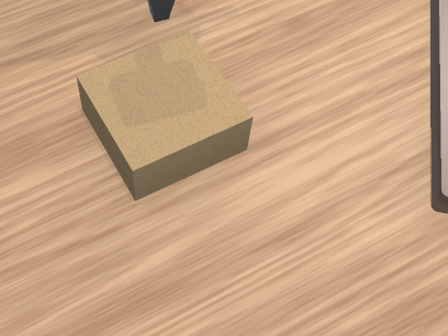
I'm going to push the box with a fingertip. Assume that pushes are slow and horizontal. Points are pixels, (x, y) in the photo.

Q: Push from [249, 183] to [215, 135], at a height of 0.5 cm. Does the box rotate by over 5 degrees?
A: Yes
